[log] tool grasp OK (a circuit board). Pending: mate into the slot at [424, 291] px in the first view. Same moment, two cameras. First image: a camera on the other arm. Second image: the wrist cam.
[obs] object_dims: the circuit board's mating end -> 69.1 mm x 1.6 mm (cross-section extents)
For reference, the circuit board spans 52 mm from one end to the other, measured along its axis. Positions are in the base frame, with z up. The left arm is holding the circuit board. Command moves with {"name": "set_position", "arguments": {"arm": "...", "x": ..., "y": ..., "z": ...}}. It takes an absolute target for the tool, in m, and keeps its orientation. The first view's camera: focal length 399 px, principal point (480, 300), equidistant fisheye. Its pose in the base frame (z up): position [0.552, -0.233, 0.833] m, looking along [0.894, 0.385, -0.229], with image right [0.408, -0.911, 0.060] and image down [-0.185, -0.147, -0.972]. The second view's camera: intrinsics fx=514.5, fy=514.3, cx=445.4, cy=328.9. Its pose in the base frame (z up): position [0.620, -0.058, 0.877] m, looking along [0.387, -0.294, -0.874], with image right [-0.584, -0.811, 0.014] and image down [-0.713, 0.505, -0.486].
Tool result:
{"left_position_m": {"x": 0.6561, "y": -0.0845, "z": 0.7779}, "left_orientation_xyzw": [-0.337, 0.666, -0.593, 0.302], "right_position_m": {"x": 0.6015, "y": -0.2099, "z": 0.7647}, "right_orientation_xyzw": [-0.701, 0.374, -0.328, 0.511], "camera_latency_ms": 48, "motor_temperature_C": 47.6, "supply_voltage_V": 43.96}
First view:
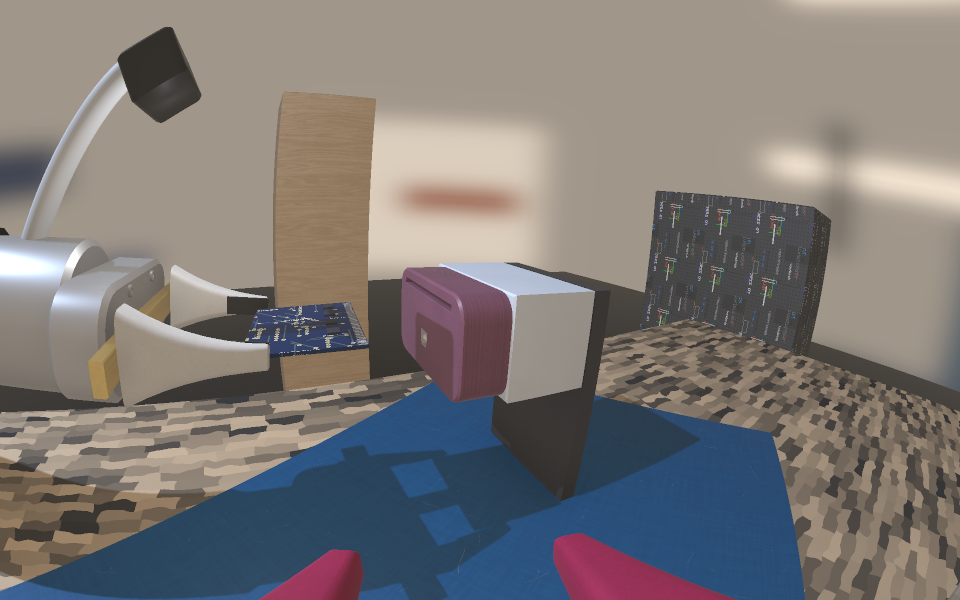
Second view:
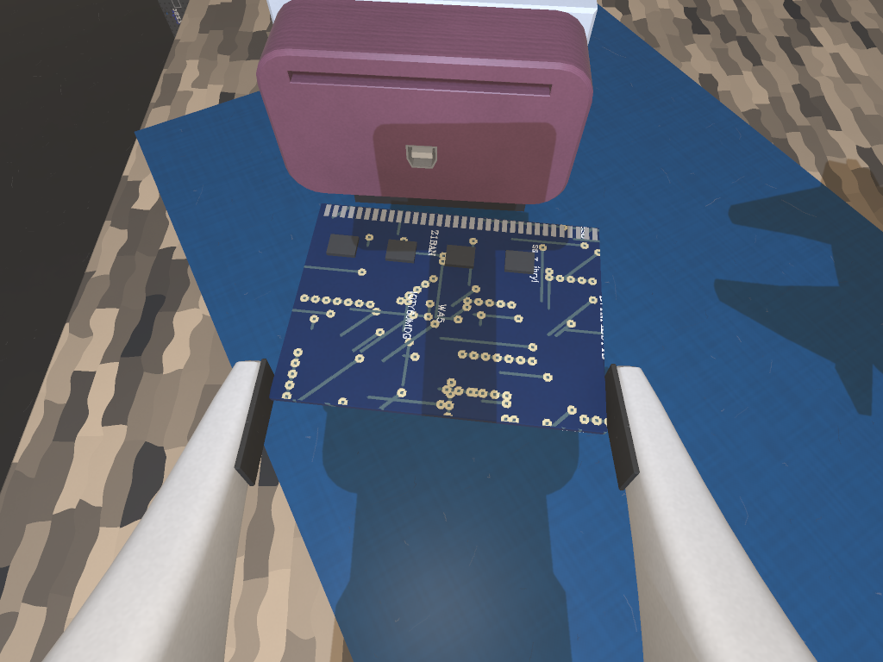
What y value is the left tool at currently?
-0.0845 m
